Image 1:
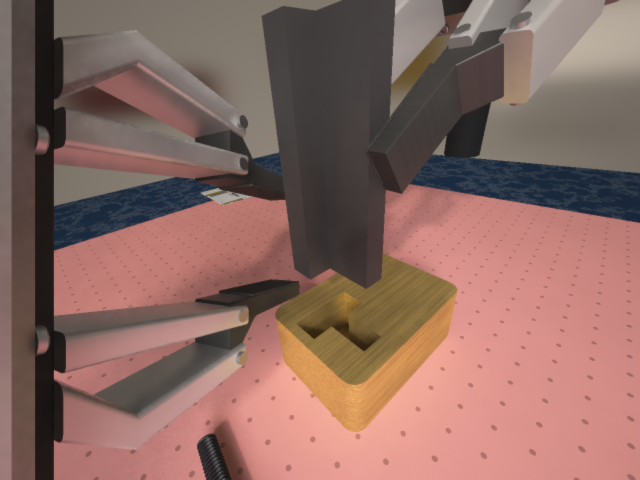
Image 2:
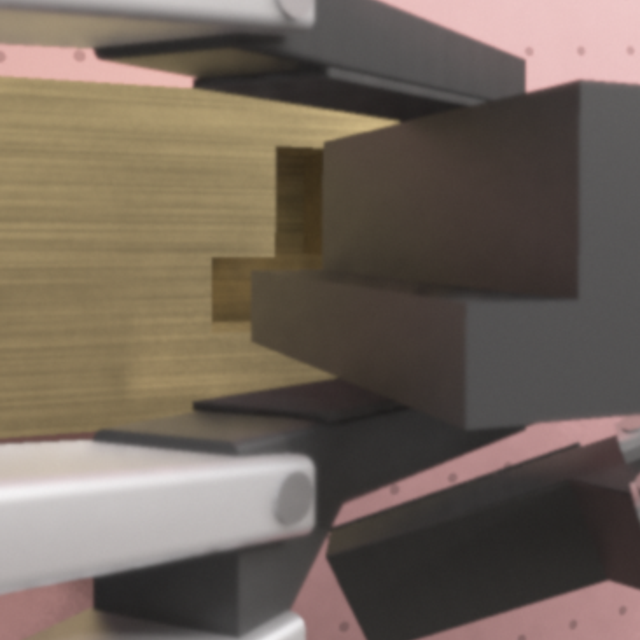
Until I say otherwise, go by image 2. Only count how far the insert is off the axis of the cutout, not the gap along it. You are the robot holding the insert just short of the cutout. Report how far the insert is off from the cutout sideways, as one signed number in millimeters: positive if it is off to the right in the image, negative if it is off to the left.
-1.0 mm
